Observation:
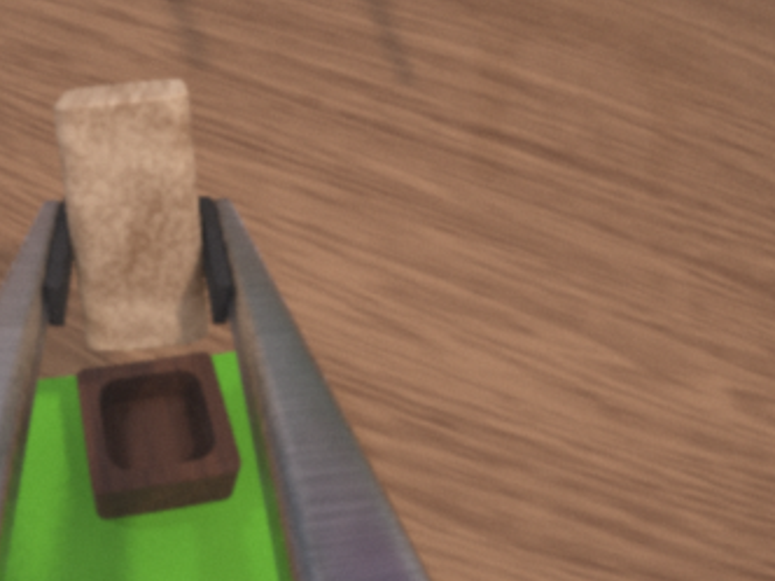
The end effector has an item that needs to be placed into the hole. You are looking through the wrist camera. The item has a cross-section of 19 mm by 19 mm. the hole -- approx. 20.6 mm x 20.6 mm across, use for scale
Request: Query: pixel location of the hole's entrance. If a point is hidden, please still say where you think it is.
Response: (155, 418)

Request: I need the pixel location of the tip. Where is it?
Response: (147, 320)

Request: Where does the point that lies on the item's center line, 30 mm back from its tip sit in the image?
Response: (127, 142)

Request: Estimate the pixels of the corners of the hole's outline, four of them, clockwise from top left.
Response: (95, 381), (196, 366), (220, 455), (109, 473)

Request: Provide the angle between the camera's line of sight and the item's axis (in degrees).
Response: 63 deg

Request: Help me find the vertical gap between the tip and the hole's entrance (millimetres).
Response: 29 mm

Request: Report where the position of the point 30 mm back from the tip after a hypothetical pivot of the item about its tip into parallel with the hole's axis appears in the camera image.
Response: (147, 187)

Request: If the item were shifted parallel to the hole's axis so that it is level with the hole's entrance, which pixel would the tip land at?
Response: (147, 404)

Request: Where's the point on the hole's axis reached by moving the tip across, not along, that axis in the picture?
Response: (157, 337)

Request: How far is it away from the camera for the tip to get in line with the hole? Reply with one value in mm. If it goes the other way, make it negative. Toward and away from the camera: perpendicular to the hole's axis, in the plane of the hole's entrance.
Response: -3

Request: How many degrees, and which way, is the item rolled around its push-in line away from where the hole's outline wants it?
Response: 9° clockwise.

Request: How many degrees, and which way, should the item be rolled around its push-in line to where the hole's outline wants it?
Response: 9° counterclockwise.

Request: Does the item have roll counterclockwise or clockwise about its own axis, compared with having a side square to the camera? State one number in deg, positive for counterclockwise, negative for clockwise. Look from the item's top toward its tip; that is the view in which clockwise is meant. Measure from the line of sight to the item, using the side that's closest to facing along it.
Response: -3

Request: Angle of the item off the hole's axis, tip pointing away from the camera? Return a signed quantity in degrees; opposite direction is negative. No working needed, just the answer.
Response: -27
